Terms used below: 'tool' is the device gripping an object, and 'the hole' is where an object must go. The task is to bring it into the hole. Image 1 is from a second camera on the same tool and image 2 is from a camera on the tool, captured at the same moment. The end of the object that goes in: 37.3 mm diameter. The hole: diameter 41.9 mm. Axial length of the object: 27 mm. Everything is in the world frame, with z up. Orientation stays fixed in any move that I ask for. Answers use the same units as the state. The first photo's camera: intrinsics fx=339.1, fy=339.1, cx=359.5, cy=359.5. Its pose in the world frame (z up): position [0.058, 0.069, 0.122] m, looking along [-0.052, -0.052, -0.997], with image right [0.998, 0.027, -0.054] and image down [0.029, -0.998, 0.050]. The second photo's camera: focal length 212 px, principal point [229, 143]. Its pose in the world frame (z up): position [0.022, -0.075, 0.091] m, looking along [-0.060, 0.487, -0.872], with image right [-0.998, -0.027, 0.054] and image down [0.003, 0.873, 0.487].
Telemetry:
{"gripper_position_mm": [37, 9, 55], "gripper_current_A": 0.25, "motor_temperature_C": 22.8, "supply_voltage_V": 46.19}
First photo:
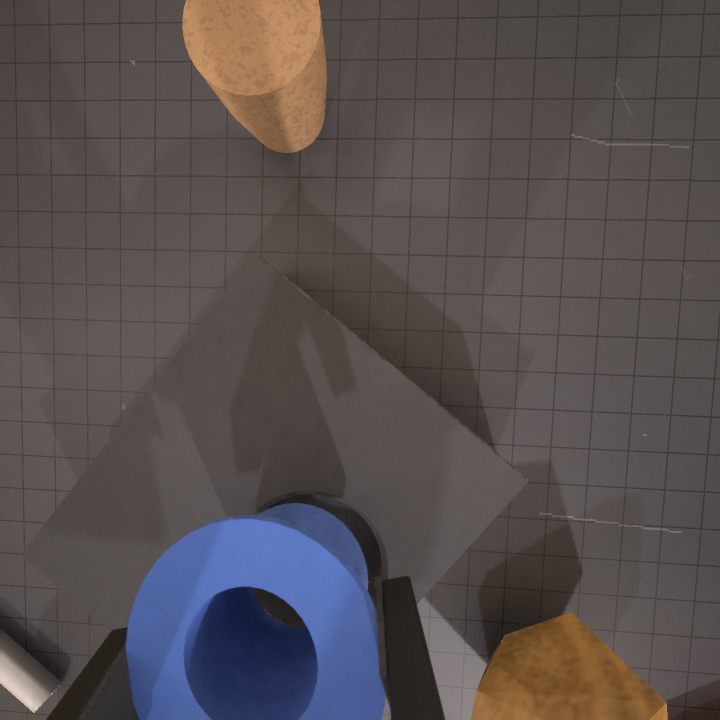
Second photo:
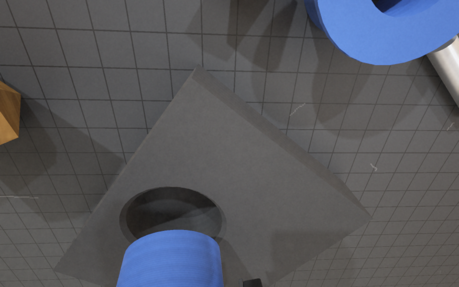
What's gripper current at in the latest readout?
0.25 A
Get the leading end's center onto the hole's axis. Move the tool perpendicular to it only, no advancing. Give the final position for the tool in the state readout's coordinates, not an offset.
[38, 4, 55]
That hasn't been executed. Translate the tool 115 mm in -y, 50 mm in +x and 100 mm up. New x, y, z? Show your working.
Now at [37, 9, 55]
Move by [50, -115, 100]
x: 37 + 50 = 87
y: 9 - 115 = -106
z: 55 + 100 = 155
Answer: [87, -106, 155]
